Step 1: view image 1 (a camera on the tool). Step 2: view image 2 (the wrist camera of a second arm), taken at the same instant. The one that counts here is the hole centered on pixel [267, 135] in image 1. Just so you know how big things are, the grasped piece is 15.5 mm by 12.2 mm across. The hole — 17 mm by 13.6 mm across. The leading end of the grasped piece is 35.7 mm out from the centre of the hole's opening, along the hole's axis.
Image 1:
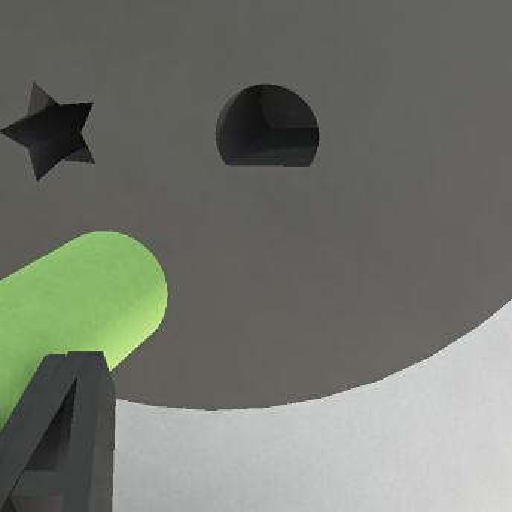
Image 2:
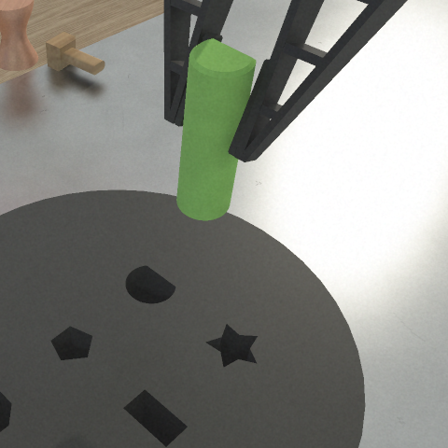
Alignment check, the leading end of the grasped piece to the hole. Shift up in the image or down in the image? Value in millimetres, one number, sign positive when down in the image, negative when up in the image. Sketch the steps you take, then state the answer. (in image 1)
Tip at x=109, y=290, hole at x=267, y=135
Gap along the axis ≈ 35.7 mm
Pushed straight in, it lands at x=212, y=196
Its miss has a component of 61.6 px down in the image
Scale that way ≈ 5.97 px/mm
Offset = 61.6 / 5.97 = 10.3 mm
Final answer: -10.3
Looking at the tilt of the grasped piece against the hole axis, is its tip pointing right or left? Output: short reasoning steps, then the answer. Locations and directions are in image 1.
Tip at x=109, y=290
20 mm back along its center line: x=10, y=362
If it were straight, that would be at x=18, y=373
The difference has a component of 7.9 px left
At about 9.68 px/mm, that's 7.9 / 9.68 = 0.8 mm
Its back end leans asin(0.8 / 20) = 2° that way, so its tip points right
Final answer: right
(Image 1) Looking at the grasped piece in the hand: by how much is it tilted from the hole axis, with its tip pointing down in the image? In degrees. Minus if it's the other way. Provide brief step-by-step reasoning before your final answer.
Tip at x=109, y=290
20 mm back along its center line: x=10, y=362
If it were straight, that would be at x=18, y=373
The difference has a component of 11.4 px up in the image
At about 9.32 px/mm, that's 11.4 / 9.32 = 1.2 mm
Its back end leans asin(1.2 / 20) = 3° that way, so its tip points down in the image
Final answer: +3
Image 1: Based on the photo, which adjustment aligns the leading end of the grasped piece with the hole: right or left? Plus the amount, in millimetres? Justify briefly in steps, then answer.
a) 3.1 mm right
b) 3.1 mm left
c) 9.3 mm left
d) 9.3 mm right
Tip at x=109, y=290, hole at x=267, y=135
Gap along the axis ≈ 35.7 mm
Pushed straight in, it lands at x=212, y=196
Its miss has a component of 56.9 px left
Scale that way ≈ 6.1 px/mm
Offset = 56.9 / 6.1 = 9.3 mm
Final answer: d
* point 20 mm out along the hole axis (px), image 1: x=225, y=172
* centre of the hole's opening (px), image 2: x=150, y=284
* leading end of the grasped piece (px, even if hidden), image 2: x=202, y=203
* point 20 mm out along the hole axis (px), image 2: x=153, y=242
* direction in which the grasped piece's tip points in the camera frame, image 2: [0.05, 0.61, 0.79]
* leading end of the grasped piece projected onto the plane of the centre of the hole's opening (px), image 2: x=192, y=282
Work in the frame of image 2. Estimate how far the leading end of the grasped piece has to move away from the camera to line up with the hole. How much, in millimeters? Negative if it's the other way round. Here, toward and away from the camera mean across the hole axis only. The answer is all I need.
-2.6
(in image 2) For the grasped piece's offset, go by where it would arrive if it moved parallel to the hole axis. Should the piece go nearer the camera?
Yes
